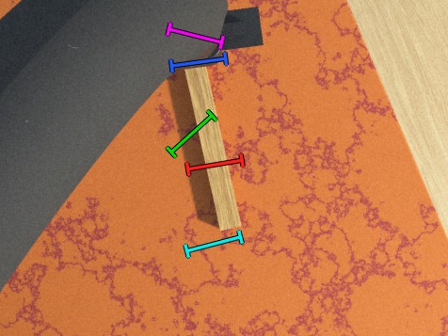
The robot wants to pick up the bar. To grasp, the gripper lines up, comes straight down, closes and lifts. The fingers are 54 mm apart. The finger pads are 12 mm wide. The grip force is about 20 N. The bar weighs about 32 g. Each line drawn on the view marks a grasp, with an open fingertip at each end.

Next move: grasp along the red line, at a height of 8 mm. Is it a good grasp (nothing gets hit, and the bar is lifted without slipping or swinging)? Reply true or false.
true
